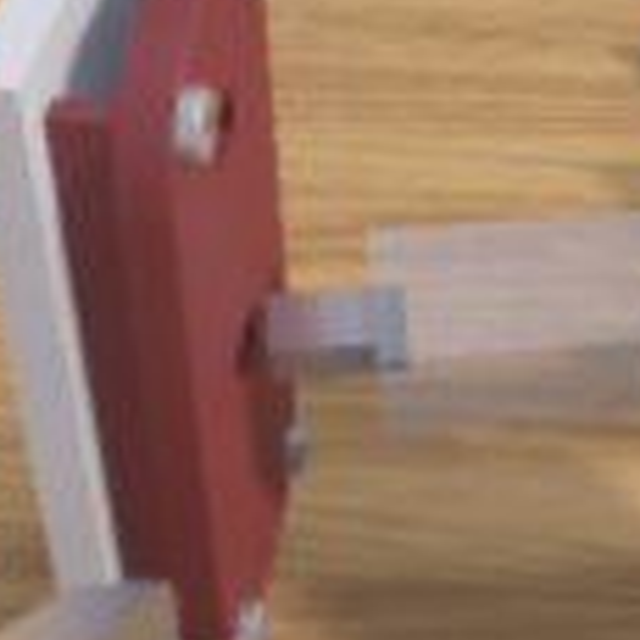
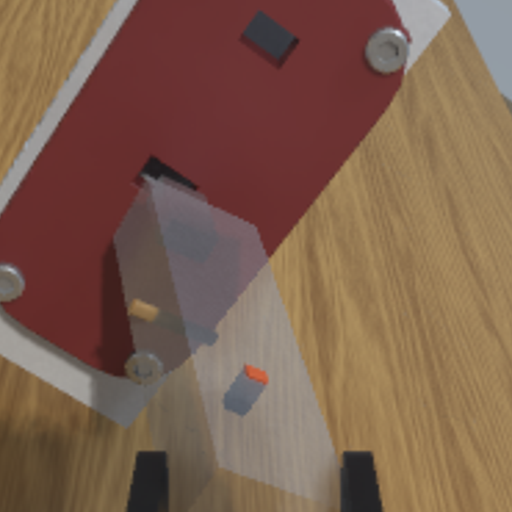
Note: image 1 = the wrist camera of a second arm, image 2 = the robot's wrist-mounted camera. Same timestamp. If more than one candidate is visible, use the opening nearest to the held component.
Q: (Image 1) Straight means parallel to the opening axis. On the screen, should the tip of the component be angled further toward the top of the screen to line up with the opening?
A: Yes
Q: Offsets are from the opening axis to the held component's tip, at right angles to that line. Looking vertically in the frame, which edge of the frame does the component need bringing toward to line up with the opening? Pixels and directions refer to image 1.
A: The bottom edge
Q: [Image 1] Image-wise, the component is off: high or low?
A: High
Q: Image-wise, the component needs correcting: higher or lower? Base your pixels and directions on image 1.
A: Lower
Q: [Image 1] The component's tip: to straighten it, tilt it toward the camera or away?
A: Away, by 8°.
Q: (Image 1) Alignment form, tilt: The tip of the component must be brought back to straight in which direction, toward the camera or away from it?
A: The tip must be brought back 8° away from the camera.
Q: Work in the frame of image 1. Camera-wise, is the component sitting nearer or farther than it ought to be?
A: farther
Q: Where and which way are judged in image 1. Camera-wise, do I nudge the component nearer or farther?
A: nearer
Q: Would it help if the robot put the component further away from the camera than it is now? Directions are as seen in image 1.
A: No
